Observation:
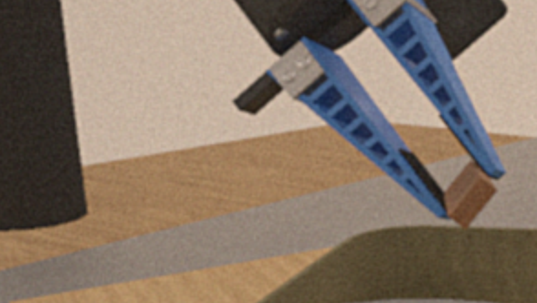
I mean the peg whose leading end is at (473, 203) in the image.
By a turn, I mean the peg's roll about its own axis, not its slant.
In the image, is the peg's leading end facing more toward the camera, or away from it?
toward
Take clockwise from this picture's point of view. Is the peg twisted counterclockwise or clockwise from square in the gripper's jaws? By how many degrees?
counterclockwise, 9°
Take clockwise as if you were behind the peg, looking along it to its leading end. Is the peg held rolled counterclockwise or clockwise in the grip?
clockwise
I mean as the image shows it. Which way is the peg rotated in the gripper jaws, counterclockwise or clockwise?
counterclockwise
